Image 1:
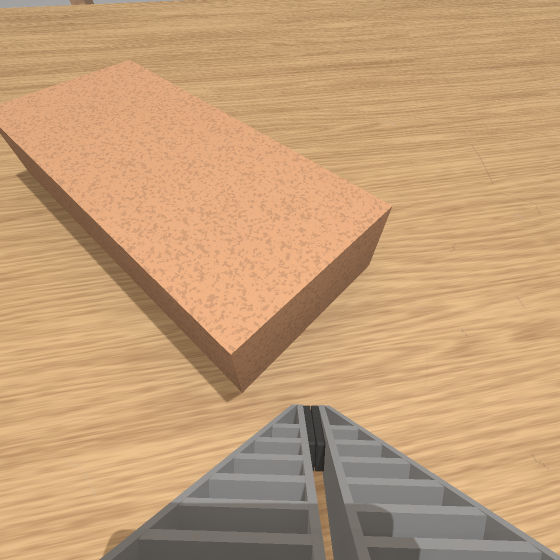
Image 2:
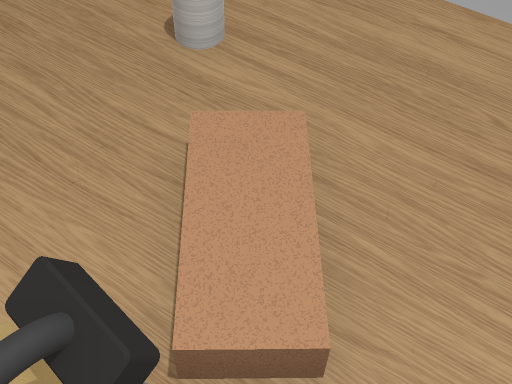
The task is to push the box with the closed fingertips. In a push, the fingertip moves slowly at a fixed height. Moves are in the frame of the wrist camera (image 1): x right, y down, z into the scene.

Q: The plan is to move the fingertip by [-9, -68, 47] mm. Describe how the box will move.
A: It slides, and turns counterclockwise by about 10° (seen from above).

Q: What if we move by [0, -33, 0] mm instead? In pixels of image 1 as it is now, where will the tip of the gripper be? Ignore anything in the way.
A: [309, 312]

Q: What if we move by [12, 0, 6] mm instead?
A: [345, 409]

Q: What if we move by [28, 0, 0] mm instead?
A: [400, 417]

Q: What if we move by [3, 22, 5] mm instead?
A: [316, 479]
